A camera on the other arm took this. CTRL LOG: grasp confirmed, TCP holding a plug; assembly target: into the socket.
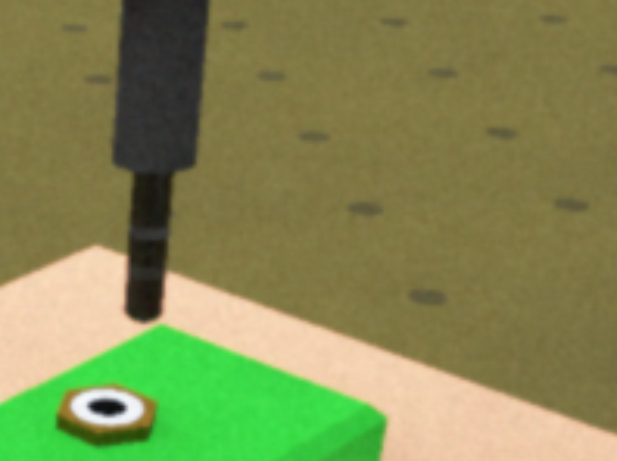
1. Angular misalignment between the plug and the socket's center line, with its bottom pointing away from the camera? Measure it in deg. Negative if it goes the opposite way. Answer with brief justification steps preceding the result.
If it were straight, the plug would be seen about 65° from end-on
It's seen about 70° from end-on
Its upper end leans 70 - 65 = 5° away from the camera, so its bottom points towards the camera
So: -5
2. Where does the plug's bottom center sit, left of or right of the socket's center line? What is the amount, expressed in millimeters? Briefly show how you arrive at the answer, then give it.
Bottom at [142, 318], socket at [107, 407]
Gap along the axis ≈ 8.1 mm
Pushed straight in, it lands at [135, 399]
Its miss has a component of 27.6 px right
Scale that way ≈ 11.07 px/mm
Offset = 27.6 / 11.07 = 2.5 mm
So: right, 2.5 mm
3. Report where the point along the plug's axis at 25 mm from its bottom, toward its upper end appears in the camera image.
[163, 28]
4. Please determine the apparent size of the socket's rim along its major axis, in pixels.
42 px
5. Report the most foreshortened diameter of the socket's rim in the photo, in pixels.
20 px
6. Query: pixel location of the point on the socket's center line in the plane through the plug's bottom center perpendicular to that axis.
[113, 325]
